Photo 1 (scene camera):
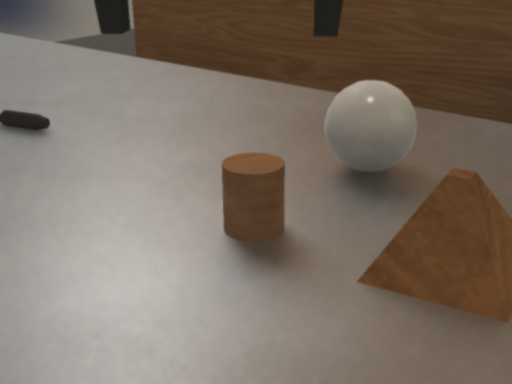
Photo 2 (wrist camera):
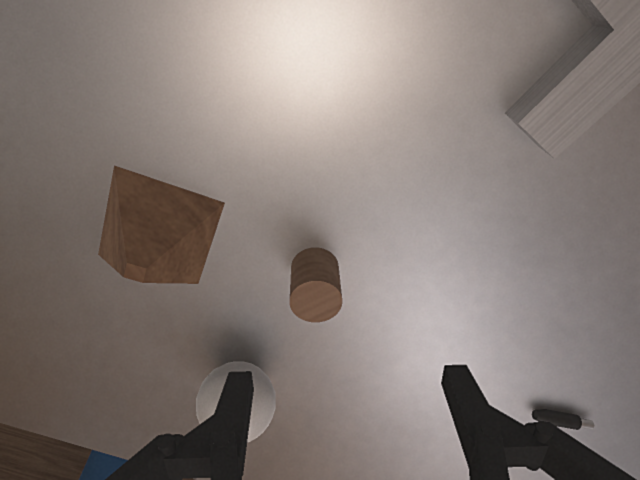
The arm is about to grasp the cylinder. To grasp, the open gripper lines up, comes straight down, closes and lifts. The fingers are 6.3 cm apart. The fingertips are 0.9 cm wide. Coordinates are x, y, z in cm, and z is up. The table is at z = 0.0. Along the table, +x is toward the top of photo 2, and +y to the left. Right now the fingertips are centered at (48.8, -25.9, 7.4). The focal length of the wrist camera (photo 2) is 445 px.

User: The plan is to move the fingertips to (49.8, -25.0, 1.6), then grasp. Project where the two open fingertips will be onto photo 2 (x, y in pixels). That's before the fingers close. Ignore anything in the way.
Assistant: (243, 258) and (389, 254)

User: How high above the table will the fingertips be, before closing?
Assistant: 1.6 cm

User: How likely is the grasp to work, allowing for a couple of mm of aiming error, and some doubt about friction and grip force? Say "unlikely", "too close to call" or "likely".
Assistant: unlikely

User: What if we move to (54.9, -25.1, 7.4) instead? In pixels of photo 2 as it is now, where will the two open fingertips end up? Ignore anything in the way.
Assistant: (201, 217) and (444, 210)

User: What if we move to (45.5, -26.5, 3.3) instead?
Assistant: (281, 359) and (421, 355)
